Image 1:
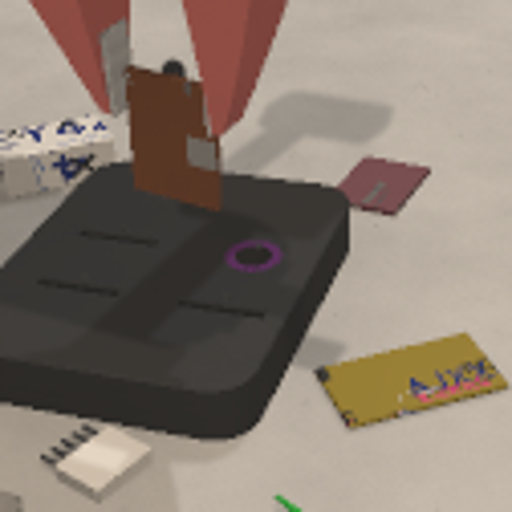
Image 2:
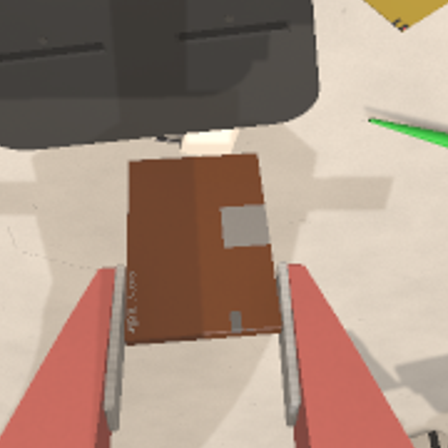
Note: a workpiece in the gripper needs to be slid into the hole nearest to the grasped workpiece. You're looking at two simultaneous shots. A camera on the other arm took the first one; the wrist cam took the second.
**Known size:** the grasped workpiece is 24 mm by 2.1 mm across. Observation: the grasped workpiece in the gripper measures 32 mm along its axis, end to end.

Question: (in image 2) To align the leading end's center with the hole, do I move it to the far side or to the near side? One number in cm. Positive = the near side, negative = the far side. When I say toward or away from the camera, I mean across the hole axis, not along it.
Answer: 0.1
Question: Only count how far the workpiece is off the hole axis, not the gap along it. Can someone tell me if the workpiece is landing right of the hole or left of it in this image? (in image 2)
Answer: It's landing left of it.
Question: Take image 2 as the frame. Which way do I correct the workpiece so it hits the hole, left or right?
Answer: right
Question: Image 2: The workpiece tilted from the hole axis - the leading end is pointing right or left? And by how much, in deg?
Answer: 3° left
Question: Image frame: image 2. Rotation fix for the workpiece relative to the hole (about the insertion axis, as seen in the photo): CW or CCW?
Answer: CCW
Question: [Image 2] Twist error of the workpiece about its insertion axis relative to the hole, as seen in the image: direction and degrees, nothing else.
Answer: clockwise 9°
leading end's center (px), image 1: (177, 198)
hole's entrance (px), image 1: (220, 308)
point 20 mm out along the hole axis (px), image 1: (214, 242)
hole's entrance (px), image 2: (232, 33)
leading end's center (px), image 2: (193, 159)
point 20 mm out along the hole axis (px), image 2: (235, 104)
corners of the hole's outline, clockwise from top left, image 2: (177, 35), (286, 22), (287, 30), (179, 43)
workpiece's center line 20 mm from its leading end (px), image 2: (199, 261)
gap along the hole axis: 3.2 cm
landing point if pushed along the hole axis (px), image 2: (194, 38)
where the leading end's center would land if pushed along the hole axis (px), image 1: (189, 304)
